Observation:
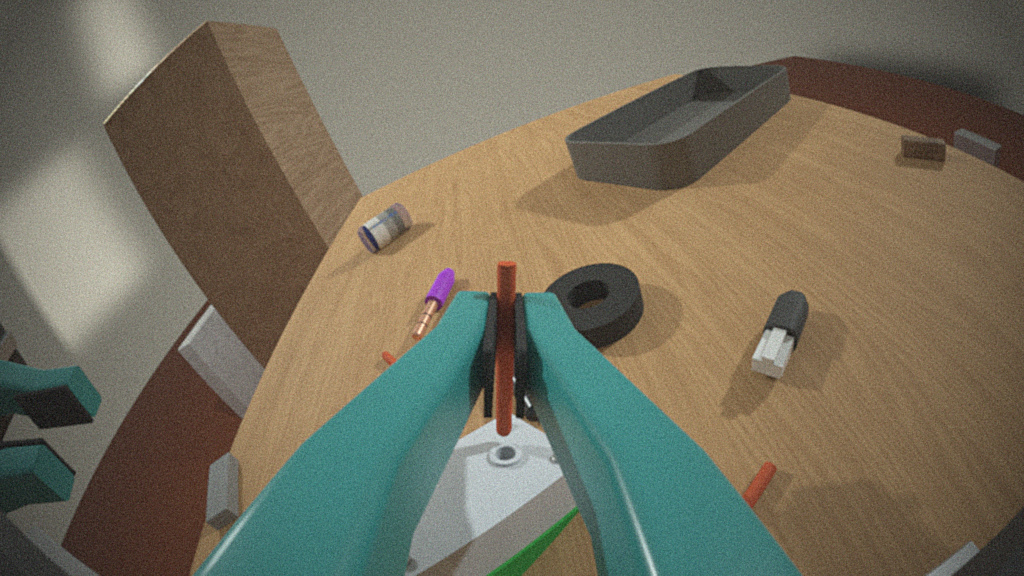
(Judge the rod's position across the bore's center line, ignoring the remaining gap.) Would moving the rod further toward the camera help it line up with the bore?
Yes

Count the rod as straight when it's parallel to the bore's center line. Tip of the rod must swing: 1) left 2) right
2

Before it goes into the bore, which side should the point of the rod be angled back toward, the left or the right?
It should be angled back toward the right.

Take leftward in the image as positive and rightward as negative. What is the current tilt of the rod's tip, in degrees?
7°
